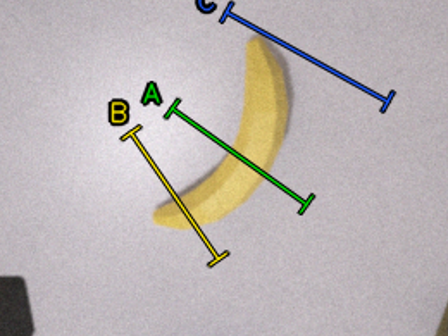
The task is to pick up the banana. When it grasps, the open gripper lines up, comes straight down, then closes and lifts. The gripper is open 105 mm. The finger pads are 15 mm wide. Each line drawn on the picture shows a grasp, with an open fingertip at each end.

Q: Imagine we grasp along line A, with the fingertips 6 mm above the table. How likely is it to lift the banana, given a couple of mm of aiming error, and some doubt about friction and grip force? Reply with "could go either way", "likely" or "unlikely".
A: likely
